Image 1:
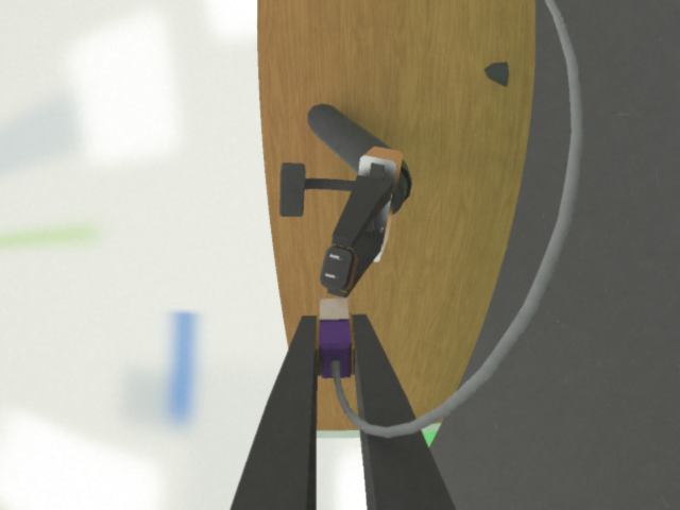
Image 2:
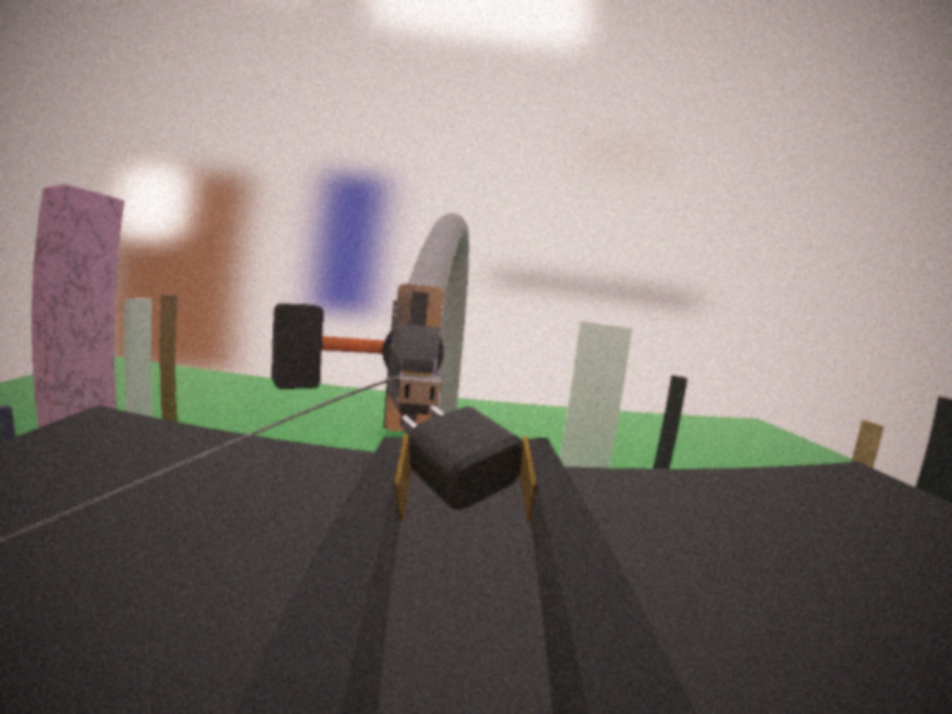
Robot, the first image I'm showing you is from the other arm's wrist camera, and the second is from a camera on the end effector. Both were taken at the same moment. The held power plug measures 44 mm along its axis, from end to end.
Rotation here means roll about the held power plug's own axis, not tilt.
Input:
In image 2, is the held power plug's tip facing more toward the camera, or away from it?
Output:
away
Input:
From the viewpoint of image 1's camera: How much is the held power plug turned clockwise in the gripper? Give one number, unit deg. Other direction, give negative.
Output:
0
